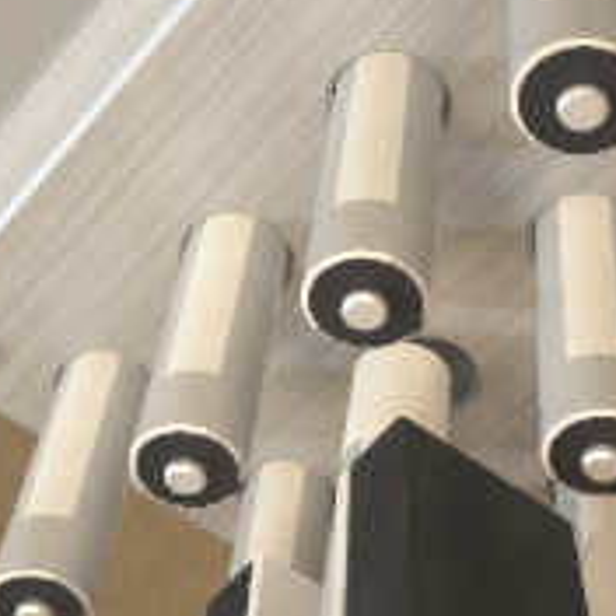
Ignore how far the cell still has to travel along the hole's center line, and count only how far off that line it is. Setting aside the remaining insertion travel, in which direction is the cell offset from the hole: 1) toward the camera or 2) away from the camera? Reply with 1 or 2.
1
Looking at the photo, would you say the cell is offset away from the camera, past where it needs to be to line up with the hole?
No
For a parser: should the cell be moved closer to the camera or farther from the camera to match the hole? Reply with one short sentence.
It should be moved farther from the camera.
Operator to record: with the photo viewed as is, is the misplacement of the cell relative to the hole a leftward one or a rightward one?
Leftward
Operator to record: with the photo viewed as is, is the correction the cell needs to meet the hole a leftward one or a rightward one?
Rightward
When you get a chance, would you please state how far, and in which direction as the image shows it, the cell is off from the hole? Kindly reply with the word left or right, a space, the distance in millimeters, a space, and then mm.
left 3 mm
